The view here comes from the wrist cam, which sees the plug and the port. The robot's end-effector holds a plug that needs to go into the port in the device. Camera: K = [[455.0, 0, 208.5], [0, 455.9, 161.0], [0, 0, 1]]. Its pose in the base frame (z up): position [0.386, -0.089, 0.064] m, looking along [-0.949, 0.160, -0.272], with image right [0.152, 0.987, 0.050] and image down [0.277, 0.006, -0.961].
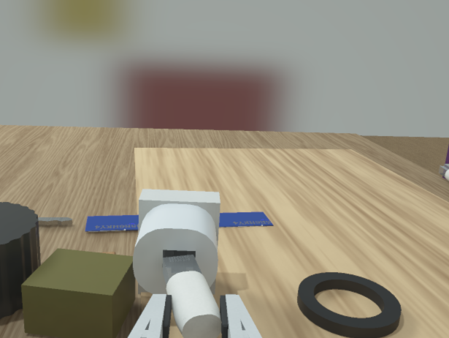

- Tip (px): (178, 263)
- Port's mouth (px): (179, 259)
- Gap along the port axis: 1 mm
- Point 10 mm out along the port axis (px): (177, 272)
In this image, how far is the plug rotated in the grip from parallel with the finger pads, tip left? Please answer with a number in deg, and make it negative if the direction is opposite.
13
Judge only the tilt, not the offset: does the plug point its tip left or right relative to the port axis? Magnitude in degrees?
13° left
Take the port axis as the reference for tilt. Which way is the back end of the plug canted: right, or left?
It's canted right.
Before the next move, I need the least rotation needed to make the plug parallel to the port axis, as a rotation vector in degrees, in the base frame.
[0, -1, -13]
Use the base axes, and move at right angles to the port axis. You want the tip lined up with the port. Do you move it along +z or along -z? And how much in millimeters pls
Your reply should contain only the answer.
1 mm +z
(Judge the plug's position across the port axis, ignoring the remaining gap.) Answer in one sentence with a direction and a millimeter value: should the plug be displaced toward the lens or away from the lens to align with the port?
It should be displaced 1 mm toward the lens.
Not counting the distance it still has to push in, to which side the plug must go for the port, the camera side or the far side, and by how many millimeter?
To the camera side, 1 mm.
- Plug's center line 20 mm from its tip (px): (189, 293)
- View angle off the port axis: 28°
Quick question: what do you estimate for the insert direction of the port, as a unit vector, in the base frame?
[-0.99, 0.13, 0.00]
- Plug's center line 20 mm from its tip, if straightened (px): (175, 292)
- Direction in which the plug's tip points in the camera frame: [-0.25, -0.29, 0.92]
